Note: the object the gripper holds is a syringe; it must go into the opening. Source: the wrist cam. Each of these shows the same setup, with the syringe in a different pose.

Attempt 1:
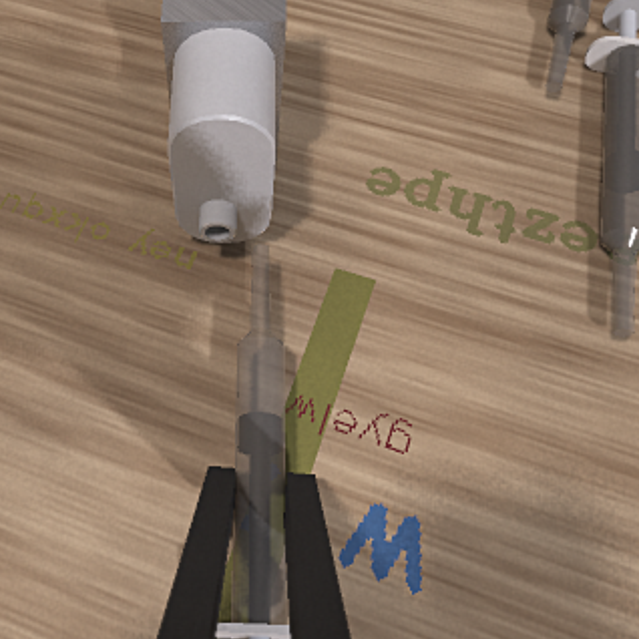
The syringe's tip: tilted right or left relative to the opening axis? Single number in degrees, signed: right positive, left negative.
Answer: 0

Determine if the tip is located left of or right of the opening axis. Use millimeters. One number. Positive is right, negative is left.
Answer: 9.3

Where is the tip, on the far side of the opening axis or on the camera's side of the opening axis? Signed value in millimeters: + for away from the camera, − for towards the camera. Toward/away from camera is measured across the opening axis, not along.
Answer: 3.8
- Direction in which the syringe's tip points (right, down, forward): [0.04, -0.89, 0.45]

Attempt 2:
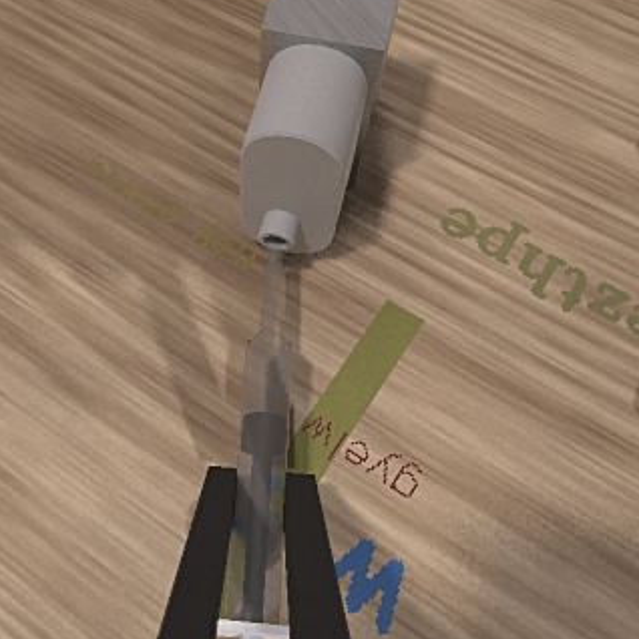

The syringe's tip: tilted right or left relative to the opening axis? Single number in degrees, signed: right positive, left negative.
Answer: -11

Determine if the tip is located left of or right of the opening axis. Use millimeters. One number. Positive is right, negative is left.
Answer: 0.5

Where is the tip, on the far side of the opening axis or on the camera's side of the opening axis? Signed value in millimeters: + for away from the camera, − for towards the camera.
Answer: 1.0
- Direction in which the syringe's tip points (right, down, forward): [0.10, -0.89, 0.45]

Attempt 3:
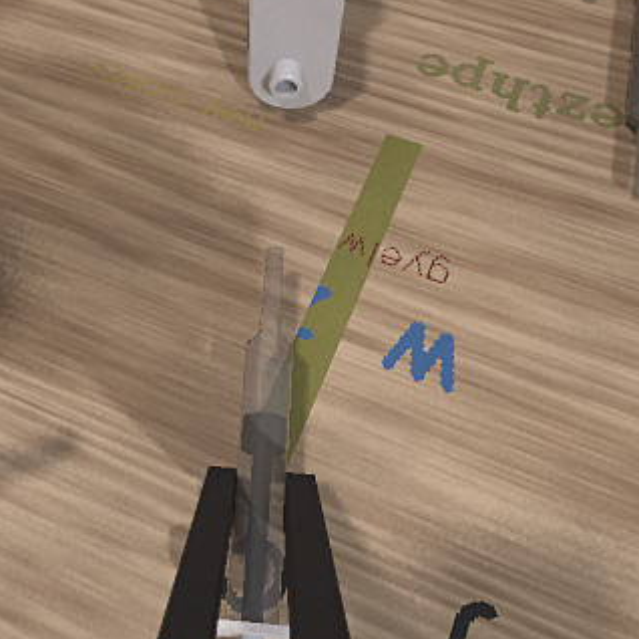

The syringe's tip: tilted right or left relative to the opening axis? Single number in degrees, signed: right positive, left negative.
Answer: 0

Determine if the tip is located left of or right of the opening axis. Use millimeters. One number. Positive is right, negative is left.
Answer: 0.0

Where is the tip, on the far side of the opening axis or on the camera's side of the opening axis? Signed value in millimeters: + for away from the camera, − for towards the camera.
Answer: 0.0
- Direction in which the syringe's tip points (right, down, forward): [0.10, -0.89, 0.45]

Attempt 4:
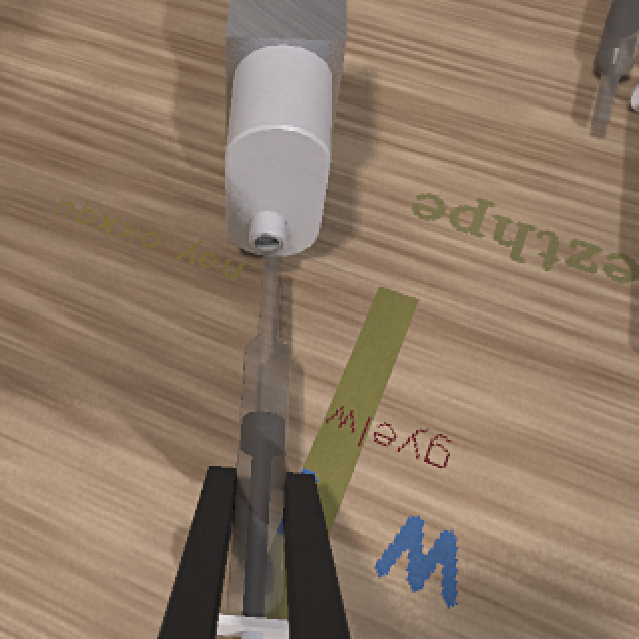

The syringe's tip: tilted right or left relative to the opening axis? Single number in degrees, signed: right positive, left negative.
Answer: -1

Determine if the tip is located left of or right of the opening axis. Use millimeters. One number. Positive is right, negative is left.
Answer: 1.4

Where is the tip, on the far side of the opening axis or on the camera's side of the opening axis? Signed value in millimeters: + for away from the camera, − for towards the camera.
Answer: 2.7
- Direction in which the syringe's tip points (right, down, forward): [0.09, -0.85, 0.51]

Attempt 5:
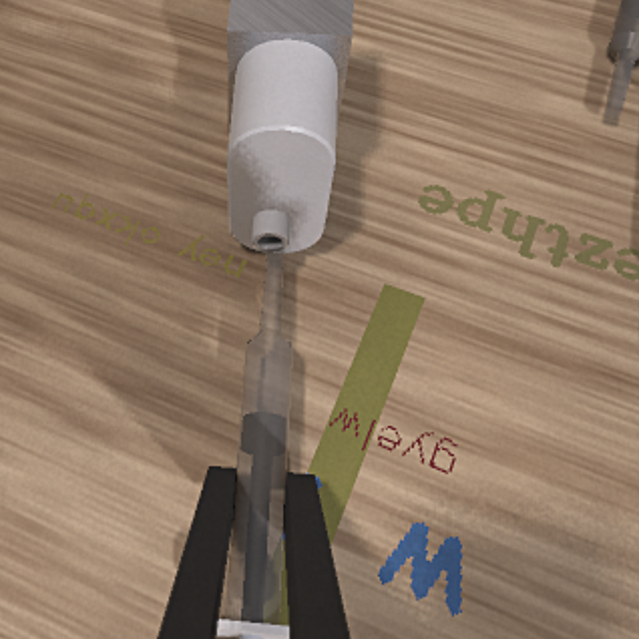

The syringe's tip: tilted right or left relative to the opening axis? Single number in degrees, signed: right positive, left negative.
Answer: 0

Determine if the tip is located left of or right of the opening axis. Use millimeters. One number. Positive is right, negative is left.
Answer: 1.2

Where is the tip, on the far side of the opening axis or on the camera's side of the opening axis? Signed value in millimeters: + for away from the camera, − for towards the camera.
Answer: 2.7
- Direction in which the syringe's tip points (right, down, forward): [0.10, -0.89, 0.45]

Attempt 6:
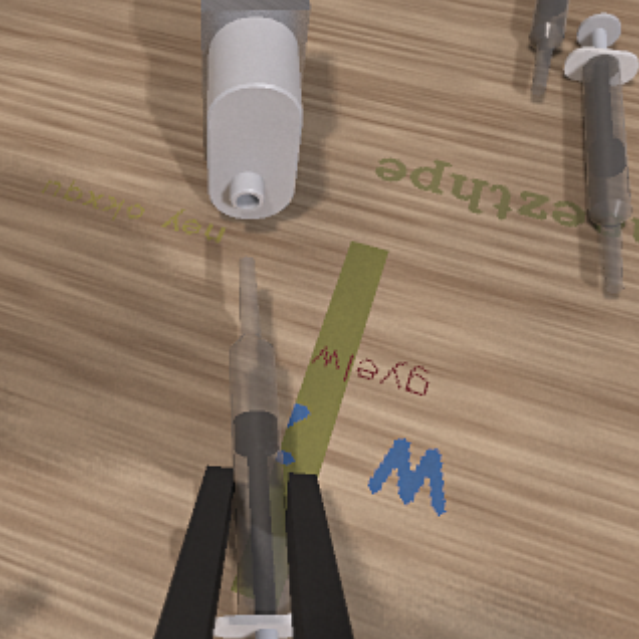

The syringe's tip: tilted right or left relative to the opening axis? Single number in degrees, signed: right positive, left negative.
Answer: -2

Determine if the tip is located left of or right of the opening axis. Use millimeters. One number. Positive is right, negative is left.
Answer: -0.3

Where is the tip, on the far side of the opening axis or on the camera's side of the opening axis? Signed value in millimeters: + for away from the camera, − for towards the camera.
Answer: -1.2
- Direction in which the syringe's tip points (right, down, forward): [-0.01, -0.84, 0.54]

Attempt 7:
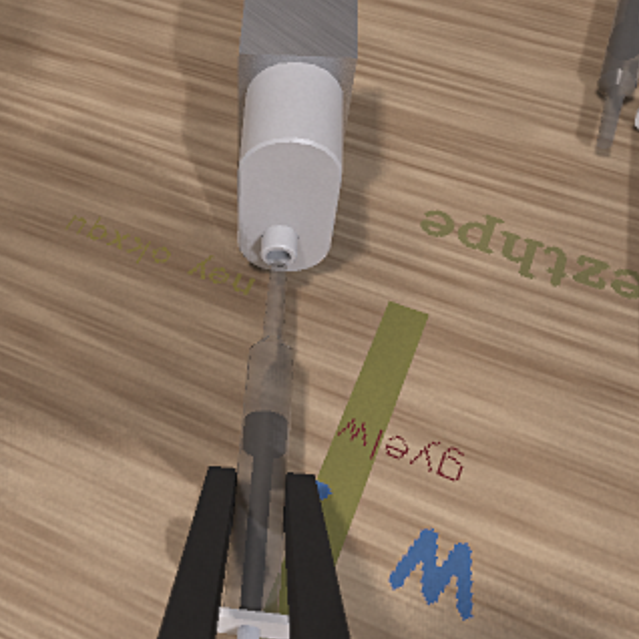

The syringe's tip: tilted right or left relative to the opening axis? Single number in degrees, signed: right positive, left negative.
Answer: 1

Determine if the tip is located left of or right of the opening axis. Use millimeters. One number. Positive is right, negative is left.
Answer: 0.2

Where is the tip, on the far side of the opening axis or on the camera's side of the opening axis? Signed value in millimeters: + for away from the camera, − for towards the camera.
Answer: 3.2
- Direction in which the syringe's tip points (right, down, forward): [0.12, -0.82, 0.56]

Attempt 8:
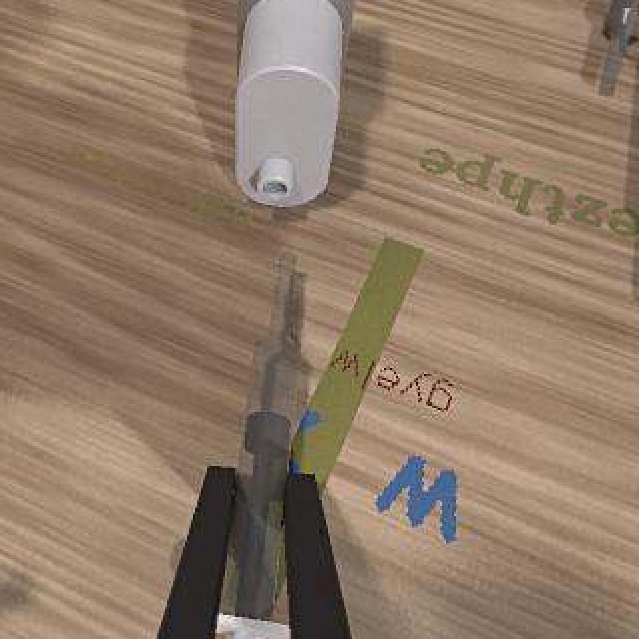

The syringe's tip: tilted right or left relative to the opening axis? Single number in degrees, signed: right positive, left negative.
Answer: 2

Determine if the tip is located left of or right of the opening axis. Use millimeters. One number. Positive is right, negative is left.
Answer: 4.2

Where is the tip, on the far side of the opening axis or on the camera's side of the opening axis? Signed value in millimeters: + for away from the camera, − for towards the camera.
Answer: 5.2
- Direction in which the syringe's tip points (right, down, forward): [0.16, -0.86, 0.49]
